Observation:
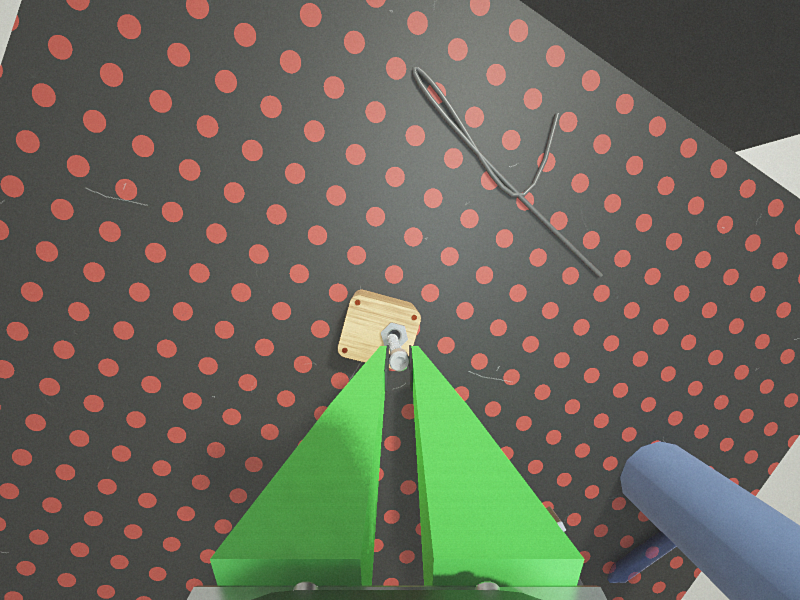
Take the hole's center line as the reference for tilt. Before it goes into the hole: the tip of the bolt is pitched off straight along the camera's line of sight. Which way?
Toward the lens
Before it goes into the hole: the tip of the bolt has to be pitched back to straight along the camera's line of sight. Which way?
Away from the lens
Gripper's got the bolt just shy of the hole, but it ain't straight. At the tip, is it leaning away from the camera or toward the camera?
Toward
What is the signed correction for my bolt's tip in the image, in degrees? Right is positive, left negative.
3°
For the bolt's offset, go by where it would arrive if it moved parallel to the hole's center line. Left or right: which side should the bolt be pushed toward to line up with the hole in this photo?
right
